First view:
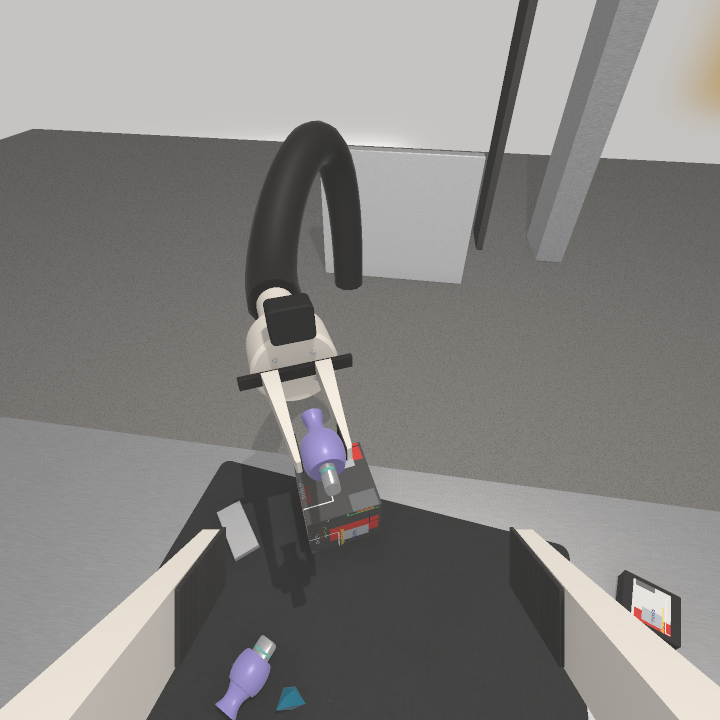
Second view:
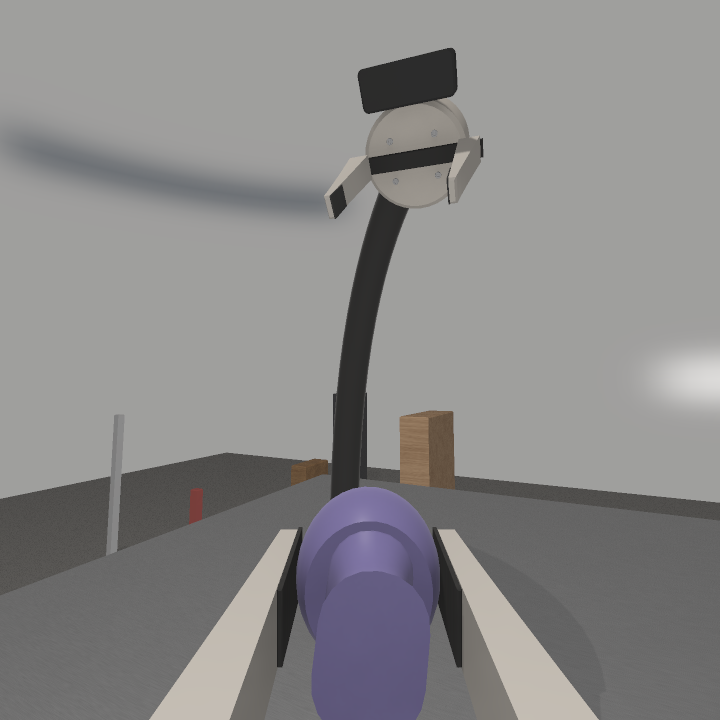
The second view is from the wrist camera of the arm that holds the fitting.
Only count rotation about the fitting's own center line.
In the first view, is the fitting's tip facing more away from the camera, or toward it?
toward

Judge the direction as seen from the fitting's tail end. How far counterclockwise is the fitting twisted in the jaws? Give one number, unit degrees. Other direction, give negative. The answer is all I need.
-6.7

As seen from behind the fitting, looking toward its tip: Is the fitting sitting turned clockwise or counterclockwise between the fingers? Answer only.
clockwise
